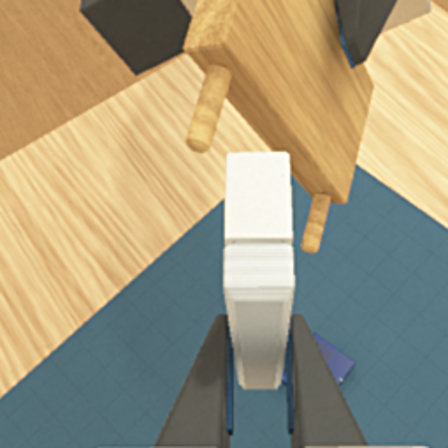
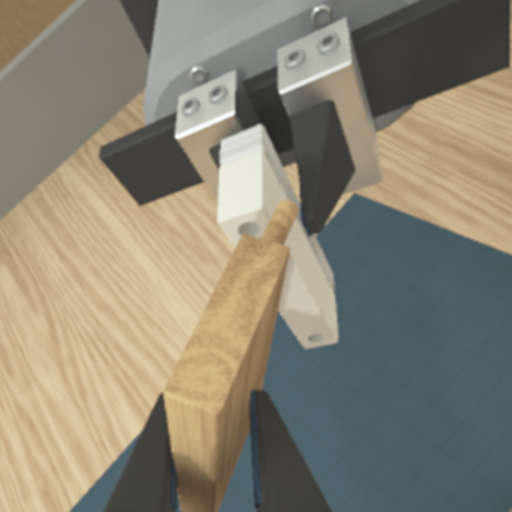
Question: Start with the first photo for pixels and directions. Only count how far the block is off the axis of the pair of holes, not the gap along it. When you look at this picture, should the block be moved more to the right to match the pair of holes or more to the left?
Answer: left
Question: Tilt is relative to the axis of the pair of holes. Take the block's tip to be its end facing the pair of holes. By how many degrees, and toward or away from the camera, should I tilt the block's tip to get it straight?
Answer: 13 degrees, toward the camera.
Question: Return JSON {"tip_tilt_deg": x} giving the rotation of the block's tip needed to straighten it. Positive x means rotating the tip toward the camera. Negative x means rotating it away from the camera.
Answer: {"tip_tilt_deg": 13}
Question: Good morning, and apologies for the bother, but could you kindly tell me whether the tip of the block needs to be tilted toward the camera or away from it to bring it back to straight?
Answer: Toward
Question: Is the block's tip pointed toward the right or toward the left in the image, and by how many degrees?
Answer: Toward the left, 15°
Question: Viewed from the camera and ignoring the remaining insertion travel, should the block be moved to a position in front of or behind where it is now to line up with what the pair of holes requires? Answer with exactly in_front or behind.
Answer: behind
